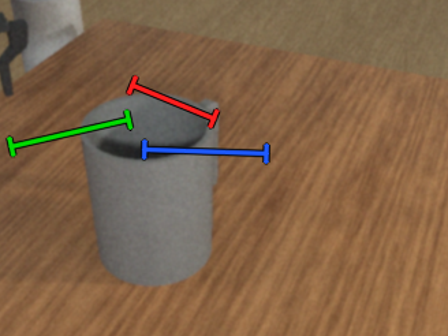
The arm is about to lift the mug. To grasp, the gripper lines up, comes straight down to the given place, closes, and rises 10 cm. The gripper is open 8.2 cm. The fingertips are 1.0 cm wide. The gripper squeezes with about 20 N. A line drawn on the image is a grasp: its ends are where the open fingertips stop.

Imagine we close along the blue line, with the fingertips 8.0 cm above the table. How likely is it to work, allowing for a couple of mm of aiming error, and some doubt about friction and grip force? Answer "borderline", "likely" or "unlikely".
likely
